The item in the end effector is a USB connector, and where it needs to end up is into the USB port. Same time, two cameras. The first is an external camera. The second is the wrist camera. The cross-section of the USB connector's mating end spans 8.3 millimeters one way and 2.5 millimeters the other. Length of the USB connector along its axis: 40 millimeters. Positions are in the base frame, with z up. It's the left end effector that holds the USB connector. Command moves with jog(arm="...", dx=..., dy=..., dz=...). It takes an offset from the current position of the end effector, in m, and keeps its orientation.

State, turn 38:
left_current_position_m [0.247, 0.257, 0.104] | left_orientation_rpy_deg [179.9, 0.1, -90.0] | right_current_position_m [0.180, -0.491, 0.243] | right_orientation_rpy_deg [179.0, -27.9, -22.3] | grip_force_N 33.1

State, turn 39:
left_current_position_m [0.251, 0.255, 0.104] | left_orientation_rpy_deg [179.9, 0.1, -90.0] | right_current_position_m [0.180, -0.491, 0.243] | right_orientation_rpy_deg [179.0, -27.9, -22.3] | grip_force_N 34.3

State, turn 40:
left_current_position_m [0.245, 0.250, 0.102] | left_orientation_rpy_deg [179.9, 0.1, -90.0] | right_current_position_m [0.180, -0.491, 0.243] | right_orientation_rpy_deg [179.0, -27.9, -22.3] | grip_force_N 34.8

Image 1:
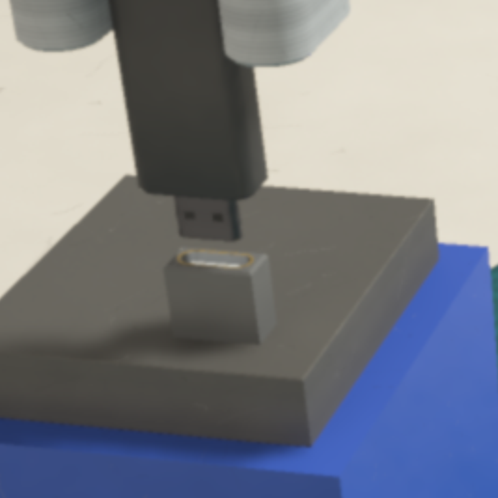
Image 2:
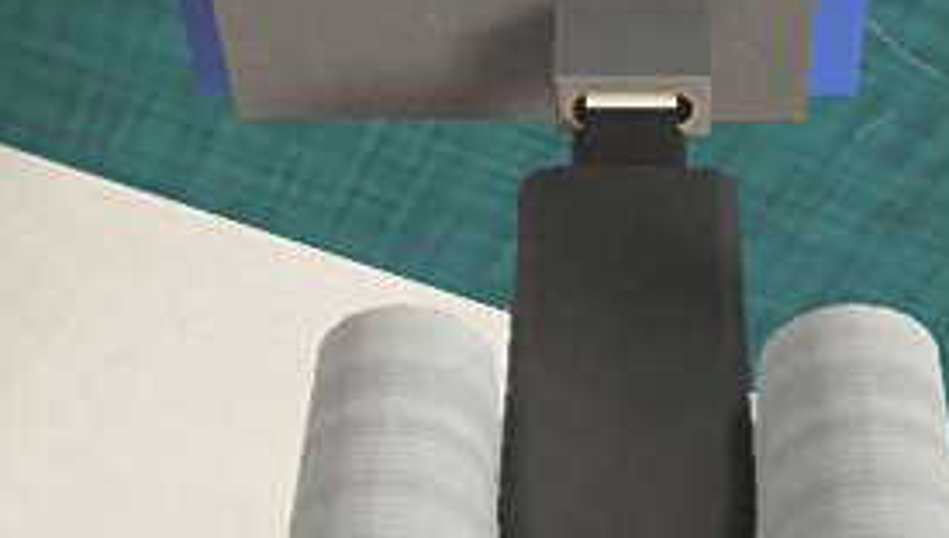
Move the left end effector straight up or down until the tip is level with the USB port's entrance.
jog(arm="left", dx=0.000, dy=0.000, dz=-0.003)
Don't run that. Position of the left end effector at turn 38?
[0.247, 0.257, 0.104]
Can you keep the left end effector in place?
jog(arm="left", dx=0.000, dy=0.000, dz=0.000)
